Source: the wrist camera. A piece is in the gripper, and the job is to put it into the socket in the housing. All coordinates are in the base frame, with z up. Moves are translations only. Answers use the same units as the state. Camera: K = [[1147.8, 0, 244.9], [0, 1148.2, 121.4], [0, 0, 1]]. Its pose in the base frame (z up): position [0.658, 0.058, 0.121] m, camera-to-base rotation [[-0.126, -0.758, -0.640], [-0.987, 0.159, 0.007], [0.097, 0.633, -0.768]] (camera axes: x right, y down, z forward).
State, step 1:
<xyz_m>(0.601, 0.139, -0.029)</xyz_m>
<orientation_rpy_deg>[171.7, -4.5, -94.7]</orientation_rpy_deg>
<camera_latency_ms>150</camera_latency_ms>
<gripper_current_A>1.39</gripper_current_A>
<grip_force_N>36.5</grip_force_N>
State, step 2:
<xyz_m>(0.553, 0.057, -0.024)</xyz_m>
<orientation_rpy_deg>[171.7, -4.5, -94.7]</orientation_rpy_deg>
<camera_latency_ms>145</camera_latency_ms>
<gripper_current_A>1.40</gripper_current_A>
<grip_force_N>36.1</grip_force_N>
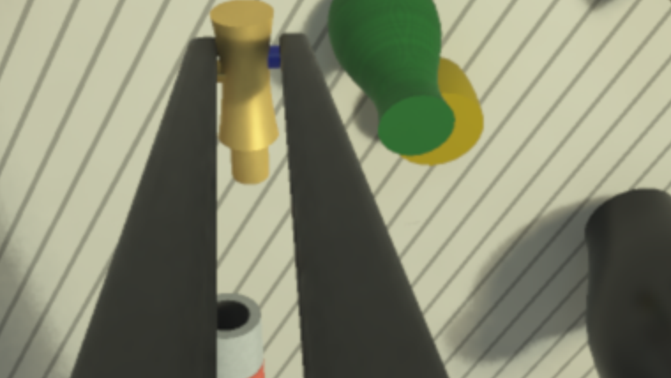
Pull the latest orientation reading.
[171.7, -4.5, -94.7]
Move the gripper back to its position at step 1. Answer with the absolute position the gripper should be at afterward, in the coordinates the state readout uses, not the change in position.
(0.601, 0.139, -0.029)
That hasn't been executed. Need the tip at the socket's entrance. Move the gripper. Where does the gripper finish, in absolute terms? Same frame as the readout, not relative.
(0.548, 0.064, 0.001)
